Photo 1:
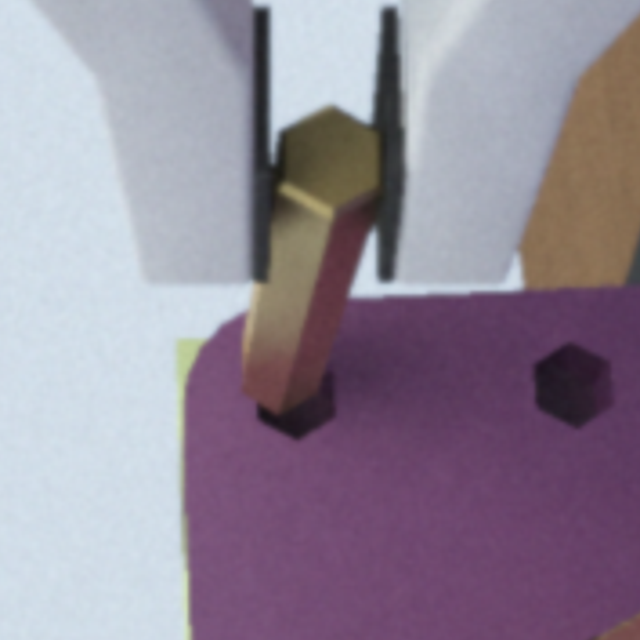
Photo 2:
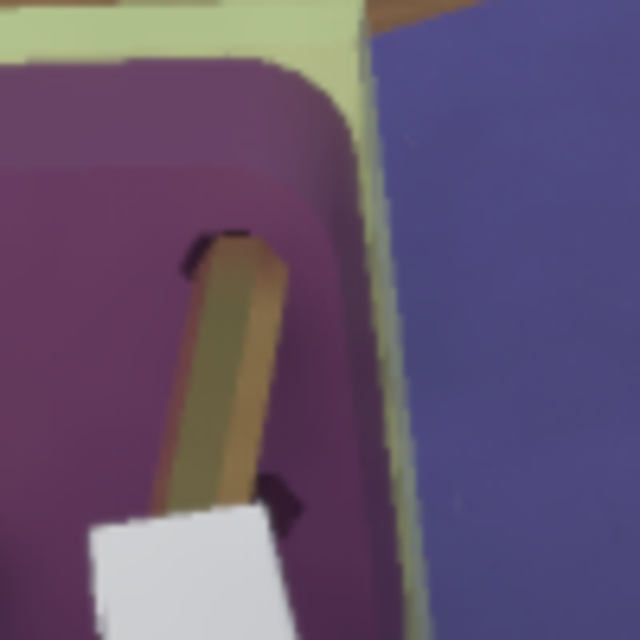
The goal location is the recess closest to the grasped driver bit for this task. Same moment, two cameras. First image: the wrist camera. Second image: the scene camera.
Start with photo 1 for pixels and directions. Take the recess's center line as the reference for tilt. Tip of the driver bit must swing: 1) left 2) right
2

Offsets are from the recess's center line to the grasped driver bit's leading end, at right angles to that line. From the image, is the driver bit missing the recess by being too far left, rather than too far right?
Yes

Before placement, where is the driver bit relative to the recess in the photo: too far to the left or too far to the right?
It's too far to the left.

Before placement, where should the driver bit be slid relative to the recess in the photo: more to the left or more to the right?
It should be slid more to the right.

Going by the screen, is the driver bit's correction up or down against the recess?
The correction is down on the screen.

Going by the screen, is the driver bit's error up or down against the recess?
The error is up on the screen.

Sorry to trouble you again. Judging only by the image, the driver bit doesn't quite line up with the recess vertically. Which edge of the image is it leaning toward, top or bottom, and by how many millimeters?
Top, 2 mm
